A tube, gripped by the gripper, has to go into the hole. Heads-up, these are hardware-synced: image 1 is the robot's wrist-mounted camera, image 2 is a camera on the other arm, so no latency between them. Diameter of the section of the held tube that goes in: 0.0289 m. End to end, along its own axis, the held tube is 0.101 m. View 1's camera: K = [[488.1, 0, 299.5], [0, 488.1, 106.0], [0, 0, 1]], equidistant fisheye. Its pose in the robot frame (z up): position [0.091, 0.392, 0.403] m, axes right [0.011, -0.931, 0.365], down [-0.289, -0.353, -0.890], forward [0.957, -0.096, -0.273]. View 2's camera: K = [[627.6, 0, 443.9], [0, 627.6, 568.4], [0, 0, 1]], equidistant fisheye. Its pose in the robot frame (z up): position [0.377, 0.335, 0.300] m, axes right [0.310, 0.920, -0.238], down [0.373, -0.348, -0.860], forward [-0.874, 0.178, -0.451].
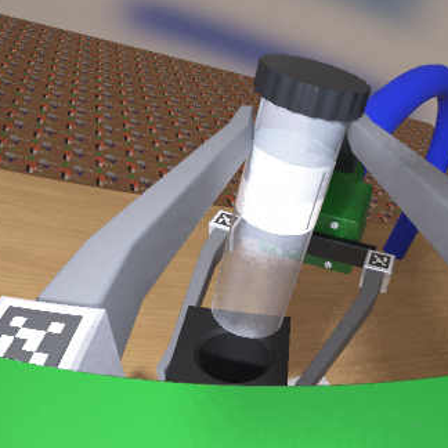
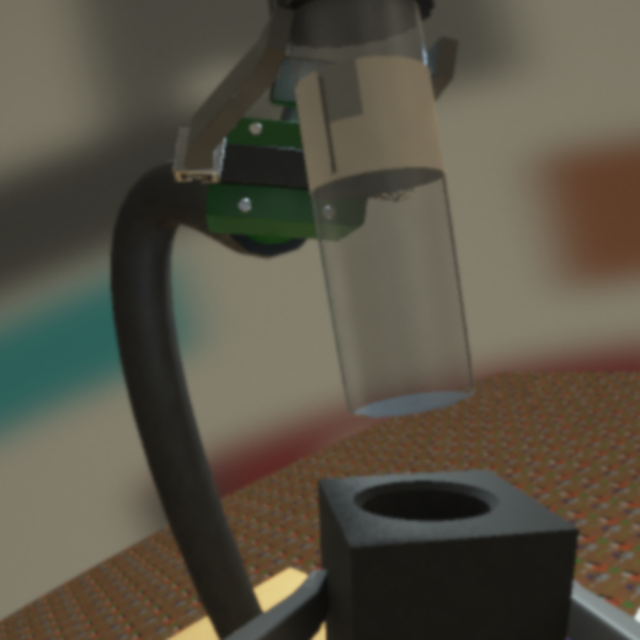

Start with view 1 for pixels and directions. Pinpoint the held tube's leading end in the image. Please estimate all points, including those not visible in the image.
(246, 314)

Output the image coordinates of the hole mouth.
(234, 353)

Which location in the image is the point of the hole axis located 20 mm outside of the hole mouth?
(235, 319)

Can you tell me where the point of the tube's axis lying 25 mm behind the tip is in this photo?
(260, 266)

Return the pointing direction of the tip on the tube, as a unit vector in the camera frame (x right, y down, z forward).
[-0.26, 0.92, 0.29]

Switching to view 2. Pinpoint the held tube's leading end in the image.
(411, 403)

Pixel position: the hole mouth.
(426, 498)

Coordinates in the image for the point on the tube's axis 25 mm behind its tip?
(394, 293)

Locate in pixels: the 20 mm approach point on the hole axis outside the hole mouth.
(428, 415)

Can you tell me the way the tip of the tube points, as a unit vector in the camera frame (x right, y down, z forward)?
[0.14, 0.90, 0.42]

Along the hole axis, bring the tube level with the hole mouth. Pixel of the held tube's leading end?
(410, 501)

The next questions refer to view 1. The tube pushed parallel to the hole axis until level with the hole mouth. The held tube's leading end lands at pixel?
(244, 352)

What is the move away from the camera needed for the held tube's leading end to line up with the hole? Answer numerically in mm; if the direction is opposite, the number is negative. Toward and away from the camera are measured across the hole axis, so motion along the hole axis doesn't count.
-0.7

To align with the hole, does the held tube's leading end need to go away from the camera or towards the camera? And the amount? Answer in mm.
0.7 mm towards

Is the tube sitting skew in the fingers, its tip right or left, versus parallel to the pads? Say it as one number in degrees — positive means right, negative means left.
-15

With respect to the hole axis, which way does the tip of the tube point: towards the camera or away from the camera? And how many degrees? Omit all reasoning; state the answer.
1° away

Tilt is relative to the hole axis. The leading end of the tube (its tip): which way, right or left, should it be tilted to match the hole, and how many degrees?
Right, 10°

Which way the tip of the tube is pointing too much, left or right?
It points too much to the left.

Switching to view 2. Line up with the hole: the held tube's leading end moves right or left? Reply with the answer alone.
Right
